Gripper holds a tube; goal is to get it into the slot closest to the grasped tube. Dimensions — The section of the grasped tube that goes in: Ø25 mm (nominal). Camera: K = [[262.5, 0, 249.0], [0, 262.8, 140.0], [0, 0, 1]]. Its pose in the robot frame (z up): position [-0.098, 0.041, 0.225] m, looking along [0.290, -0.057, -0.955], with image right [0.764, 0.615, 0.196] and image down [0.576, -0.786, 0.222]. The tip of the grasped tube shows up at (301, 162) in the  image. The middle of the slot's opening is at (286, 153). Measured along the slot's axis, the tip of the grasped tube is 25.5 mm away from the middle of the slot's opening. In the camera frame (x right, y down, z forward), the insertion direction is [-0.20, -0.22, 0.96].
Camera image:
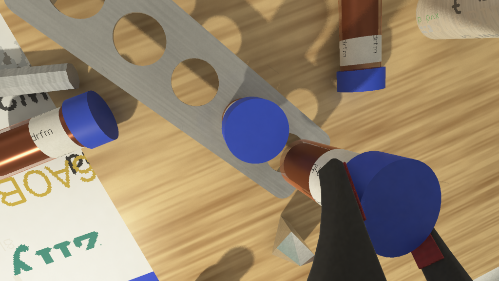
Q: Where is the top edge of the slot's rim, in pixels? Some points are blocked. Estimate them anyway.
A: (286, 133)
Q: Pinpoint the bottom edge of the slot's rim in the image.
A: (285, 172)
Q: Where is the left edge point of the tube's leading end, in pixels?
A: (281, 164)
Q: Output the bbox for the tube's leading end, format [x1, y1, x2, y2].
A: [281, 141, 320, 183]
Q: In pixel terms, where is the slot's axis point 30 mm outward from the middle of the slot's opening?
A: (305, 169)
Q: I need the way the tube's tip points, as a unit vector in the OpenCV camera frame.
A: [-0.27, -0.13, 0.95]
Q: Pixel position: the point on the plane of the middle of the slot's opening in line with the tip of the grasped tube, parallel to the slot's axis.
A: (285, 150)
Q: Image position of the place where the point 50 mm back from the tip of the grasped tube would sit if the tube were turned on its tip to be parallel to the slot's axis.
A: (357, 207)
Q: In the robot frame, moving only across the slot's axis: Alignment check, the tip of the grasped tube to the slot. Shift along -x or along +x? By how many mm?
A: +x, 1.8 mm
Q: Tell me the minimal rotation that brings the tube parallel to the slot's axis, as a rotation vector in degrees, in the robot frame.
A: [7, 0, 0]
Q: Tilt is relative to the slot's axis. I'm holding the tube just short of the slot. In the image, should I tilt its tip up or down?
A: Up
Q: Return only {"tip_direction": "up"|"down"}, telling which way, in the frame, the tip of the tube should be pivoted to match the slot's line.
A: {"tip_direction": "up"}
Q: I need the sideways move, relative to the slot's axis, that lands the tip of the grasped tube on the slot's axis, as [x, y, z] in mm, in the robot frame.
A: [1.8, -1.1, 0.0]
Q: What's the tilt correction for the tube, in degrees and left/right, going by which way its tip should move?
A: 5° right
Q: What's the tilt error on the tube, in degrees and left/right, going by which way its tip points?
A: 5° left
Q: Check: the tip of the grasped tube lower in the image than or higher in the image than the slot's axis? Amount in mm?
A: Higher, 2.0 mm
